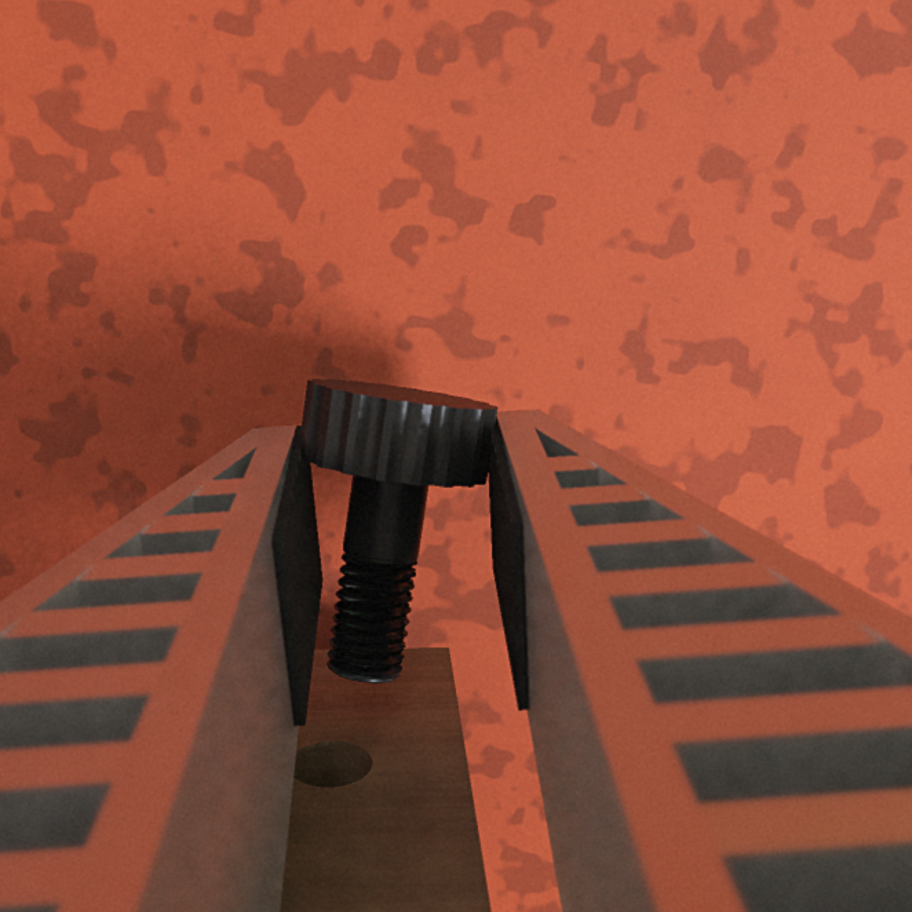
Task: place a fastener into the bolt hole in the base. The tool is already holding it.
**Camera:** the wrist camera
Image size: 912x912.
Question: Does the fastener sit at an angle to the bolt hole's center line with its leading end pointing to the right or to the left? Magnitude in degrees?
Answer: 8° left
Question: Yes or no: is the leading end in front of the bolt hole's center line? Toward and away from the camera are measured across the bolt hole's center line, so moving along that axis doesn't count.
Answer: no
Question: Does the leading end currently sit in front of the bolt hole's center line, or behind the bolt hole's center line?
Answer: behind
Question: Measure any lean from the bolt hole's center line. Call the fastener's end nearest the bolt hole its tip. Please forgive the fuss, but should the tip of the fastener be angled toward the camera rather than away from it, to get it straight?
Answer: No
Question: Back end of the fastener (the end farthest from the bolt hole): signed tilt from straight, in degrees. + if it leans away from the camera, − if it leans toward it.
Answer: 9°
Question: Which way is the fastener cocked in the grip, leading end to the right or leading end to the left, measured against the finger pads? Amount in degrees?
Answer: 12° left
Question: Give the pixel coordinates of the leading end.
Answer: (363, 670)
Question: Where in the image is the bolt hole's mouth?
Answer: (330, 763)
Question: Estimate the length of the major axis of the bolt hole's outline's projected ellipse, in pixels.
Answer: 84
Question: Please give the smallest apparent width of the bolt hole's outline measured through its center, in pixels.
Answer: 46
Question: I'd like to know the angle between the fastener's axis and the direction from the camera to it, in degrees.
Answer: 72
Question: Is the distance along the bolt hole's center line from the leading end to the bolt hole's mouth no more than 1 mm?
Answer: no
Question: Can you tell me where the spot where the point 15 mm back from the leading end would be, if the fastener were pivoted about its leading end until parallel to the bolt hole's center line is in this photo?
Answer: (362, 533)
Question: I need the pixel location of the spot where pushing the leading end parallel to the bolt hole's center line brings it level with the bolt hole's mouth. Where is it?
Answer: (363, 729)
